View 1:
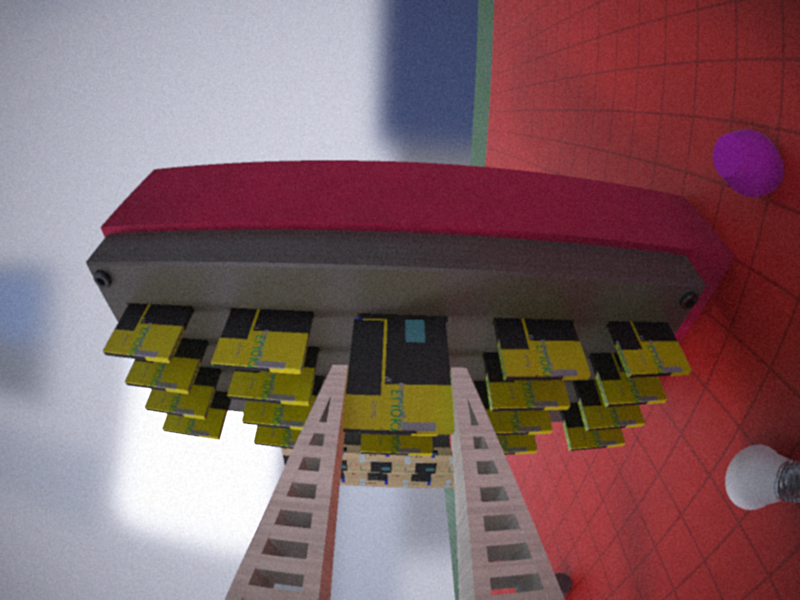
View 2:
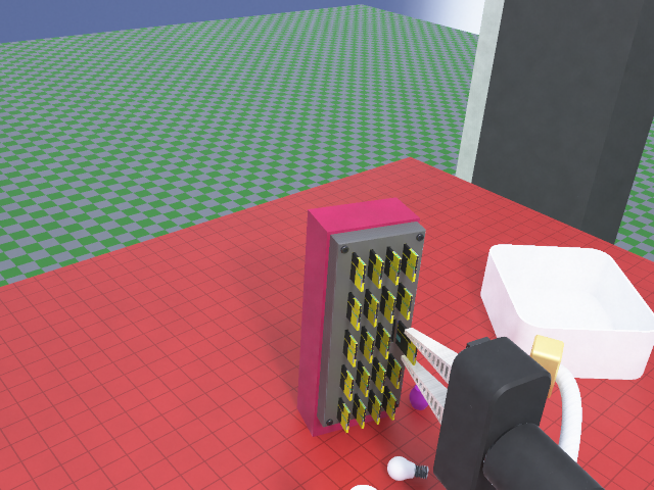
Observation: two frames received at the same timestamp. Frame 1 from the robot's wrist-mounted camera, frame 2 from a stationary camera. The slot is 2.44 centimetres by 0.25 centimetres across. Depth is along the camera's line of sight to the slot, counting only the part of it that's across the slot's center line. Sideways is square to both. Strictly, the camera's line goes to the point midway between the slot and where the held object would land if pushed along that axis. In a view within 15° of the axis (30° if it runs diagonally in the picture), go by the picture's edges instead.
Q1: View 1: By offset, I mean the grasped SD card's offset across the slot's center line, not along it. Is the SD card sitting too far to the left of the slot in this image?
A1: Yes
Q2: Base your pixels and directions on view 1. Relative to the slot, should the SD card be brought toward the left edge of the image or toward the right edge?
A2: It should be brought toward the right edge.
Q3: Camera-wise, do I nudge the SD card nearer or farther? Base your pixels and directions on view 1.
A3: farther
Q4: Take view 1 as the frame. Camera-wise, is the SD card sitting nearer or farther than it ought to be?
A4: nearer
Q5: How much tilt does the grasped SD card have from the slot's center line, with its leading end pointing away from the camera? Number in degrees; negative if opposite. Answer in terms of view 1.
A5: -1
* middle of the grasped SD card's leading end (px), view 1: (399, 321)
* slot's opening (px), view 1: (404, 318)
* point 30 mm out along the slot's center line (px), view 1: (403, 415)
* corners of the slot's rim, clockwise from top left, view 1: (359, 314), (449, 317), (448, 323), (359, 320)
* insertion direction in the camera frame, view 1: [0.03, -0.70, 0.71]
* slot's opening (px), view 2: (393, 331)
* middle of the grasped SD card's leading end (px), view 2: (397, 331)
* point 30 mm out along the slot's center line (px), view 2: (410, 352)
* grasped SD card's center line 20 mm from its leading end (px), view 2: (409, 345)
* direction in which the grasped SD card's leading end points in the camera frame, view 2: [-0.38, -0.48, 0.79]
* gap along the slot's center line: 3.2 mm
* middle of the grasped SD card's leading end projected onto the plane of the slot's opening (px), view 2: (396, 329)
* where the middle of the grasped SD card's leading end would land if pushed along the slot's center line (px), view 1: (400, 313)
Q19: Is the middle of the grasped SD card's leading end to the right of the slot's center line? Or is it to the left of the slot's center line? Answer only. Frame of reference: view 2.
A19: right
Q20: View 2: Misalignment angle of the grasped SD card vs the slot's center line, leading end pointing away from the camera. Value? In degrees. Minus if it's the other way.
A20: 0
